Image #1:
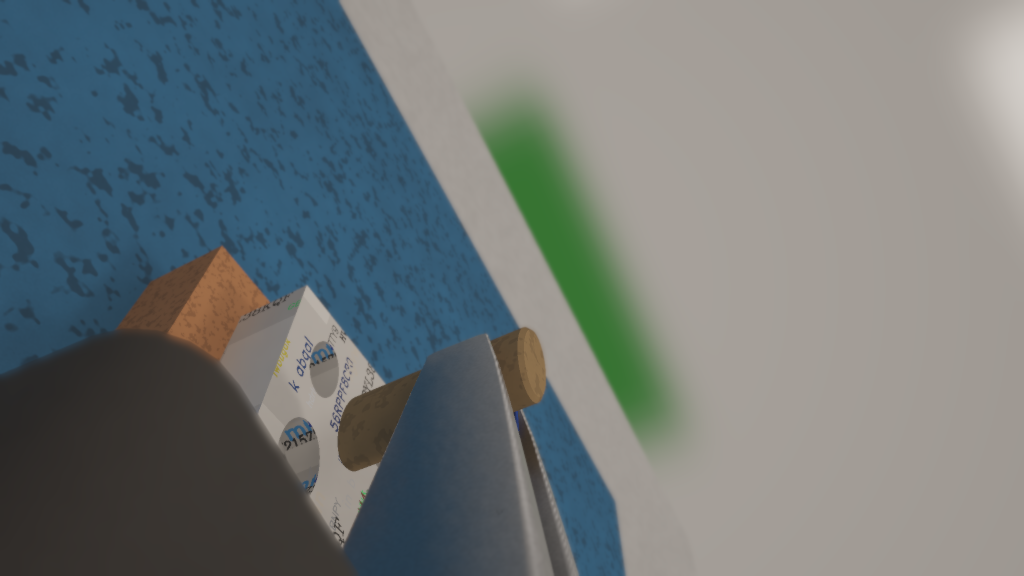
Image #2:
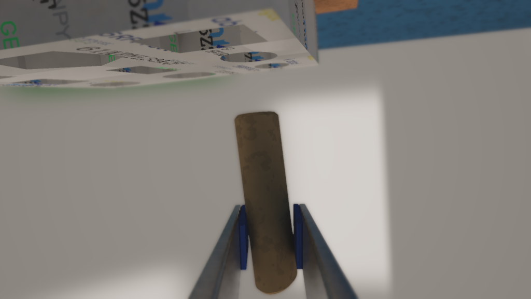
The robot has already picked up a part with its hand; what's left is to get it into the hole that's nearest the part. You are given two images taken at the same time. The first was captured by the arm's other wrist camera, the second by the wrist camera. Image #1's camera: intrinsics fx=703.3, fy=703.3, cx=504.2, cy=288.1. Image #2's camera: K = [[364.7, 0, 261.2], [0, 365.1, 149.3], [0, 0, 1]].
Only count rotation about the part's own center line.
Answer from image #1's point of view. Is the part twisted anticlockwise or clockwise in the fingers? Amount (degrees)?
11° anticlockwise

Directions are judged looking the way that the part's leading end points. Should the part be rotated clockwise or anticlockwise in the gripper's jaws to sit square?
Clockwise

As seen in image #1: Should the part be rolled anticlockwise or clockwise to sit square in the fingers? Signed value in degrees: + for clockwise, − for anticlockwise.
11

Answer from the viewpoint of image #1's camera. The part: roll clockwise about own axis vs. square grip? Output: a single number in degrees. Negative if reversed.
-11
